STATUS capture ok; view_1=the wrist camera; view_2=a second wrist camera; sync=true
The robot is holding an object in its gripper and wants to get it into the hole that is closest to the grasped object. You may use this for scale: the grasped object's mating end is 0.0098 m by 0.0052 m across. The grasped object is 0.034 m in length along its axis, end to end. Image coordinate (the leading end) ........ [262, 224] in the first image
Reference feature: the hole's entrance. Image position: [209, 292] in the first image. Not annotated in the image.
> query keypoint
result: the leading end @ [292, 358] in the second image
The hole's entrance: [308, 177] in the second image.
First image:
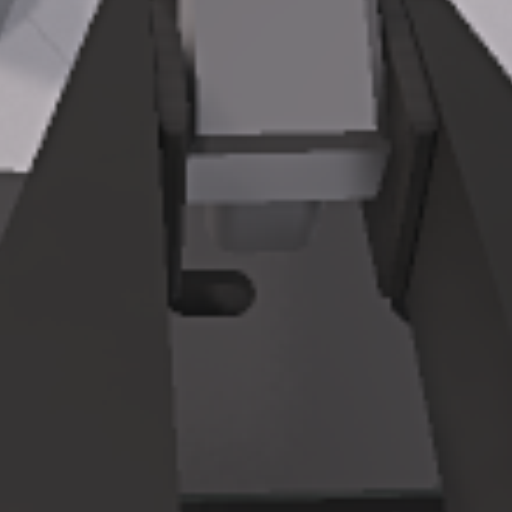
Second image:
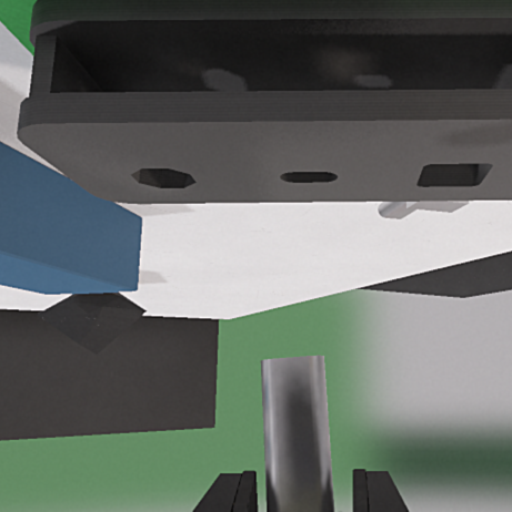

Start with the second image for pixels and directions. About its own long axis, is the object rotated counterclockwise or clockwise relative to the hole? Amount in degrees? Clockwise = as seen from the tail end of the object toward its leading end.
0°

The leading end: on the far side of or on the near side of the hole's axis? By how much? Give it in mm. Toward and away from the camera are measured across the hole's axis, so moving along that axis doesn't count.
Near side, 4.4 mm

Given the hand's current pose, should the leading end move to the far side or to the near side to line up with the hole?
Far side

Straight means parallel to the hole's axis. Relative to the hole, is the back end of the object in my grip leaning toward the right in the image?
Yes

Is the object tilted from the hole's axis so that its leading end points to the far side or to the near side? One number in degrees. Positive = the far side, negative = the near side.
3

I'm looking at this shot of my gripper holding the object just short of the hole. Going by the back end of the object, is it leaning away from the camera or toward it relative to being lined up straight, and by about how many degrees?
Toward the camera, 3°

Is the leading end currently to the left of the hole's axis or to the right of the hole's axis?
Left

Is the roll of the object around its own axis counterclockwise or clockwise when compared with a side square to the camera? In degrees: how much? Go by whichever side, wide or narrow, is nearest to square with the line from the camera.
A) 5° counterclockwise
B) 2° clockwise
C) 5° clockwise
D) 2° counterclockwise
A
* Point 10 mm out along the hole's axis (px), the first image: [217, 260]
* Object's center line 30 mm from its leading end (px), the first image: [279, 79]
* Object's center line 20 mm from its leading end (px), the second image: [300, 498]
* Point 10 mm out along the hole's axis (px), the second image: [308, 232]
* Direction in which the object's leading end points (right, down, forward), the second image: [-0.08, -0.96, 0.26]
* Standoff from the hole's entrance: 31.1 mm
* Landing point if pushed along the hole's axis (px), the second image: [293, 168]
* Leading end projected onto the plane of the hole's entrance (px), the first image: [231, 332]
